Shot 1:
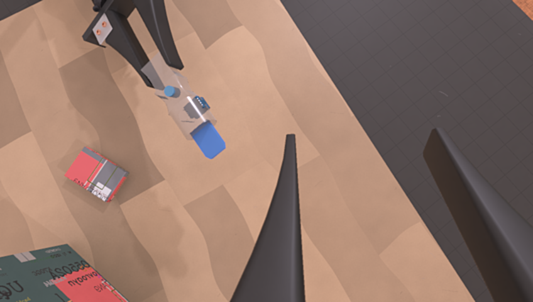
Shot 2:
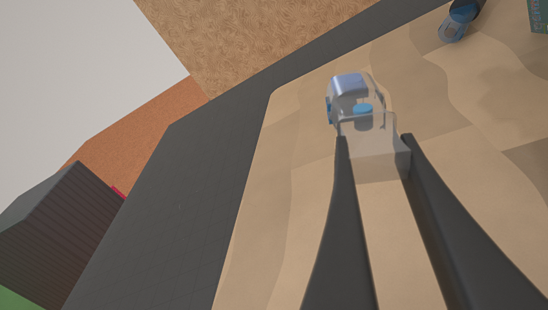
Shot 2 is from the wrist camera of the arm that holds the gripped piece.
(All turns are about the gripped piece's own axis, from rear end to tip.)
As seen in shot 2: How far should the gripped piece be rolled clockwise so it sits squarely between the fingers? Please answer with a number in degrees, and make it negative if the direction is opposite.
7

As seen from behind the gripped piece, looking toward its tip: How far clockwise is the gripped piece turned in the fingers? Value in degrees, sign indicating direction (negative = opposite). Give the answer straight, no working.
-7

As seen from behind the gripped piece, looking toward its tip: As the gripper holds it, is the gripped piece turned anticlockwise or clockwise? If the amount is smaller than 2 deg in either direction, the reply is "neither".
Anticlockwise

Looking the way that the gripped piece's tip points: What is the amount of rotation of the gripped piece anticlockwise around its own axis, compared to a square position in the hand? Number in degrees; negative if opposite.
7
